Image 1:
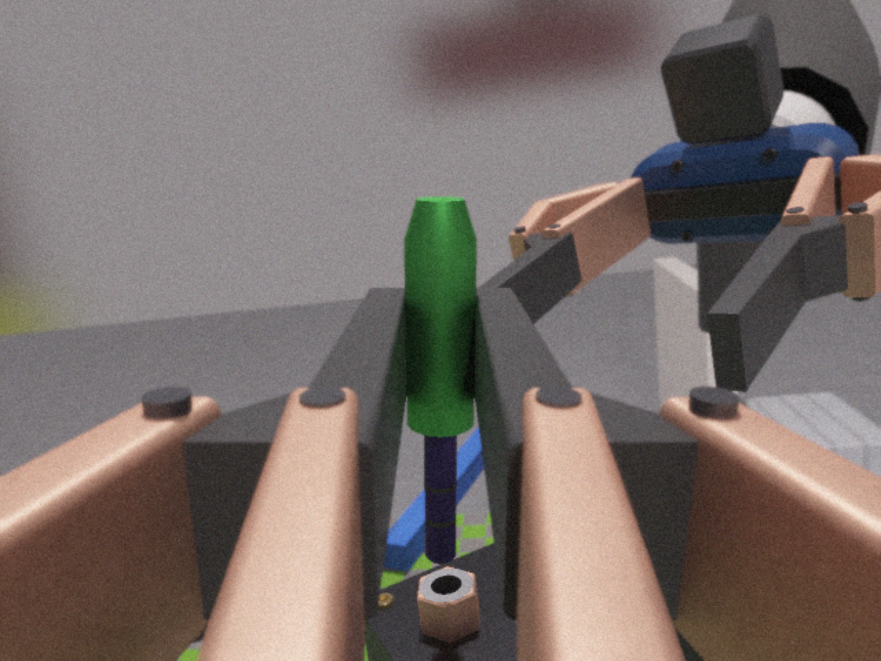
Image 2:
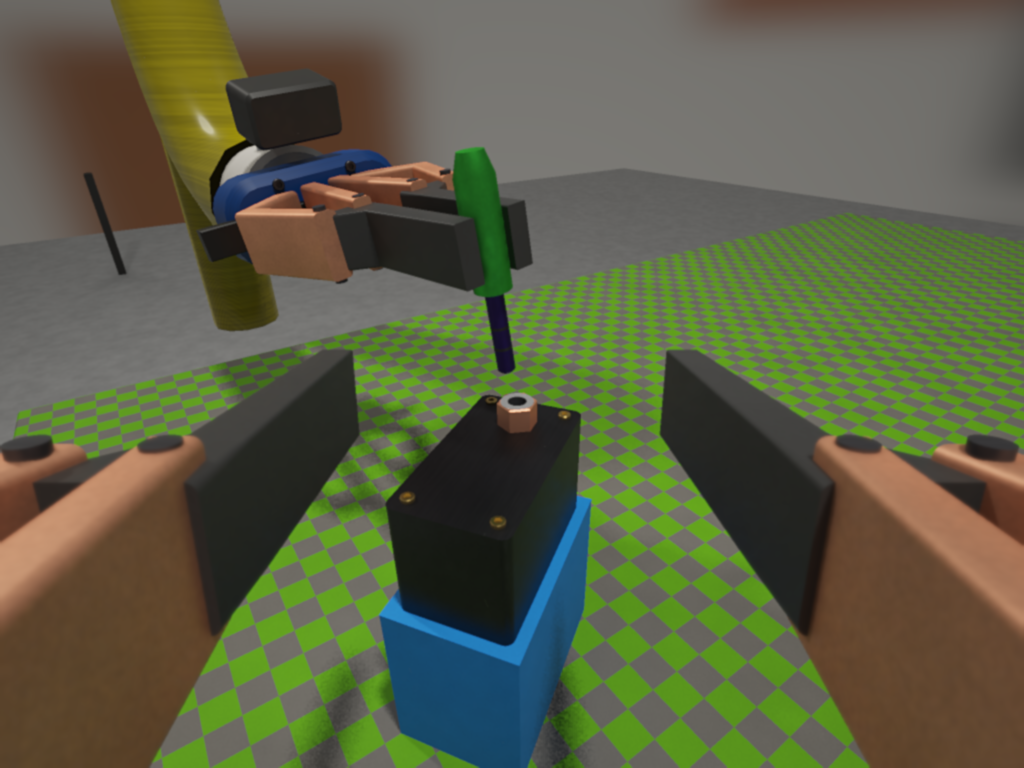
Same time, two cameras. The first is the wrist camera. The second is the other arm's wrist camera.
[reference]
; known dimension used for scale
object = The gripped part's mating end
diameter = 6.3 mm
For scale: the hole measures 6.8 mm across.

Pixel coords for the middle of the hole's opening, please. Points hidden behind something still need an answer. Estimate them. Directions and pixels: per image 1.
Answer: [446, 584]
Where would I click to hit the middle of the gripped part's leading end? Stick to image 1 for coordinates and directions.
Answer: [440, 557]
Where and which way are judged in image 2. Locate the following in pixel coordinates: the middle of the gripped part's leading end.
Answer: [507, 370]
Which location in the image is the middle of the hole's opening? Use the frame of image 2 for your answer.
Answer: [517, 401]
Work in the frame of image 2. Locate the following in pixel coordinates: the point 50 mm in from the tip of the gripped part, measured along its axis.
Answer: [482, 226]
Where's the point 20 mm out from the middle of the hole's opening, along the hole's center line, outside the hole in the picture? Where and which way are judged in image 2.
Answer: [516, 348]
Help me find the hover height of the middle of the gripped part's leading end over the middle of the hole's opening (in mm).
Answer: 10.0 mm
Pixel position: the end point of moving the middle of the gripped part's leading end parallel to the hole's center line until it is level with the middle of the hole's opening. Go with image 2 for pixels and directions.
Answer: [507, 395]
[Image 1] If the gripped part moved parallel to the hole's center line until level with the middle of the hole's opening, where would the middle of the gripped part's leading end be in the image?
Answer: [446, 600]
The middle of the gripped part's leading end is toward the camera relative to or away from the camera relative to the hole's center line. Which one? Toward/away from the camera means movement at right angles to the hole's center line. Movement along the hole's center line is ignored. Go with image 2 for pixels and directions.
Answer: Away
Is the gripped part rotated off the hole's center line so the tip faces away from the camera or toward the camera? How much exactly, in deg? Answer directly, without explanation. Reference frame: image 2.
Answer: Away, 2°
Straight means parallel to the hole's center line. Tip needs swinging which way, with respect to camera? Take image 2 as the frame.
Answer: Toward the camera.
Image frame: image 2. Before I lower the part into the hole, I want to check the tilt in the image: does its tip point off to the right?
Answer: Yes
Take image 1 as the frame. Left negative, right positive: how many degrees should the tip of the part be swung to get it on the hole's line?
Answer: 7°
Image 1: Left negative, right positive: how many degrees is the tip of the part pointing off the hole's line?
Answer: -7°
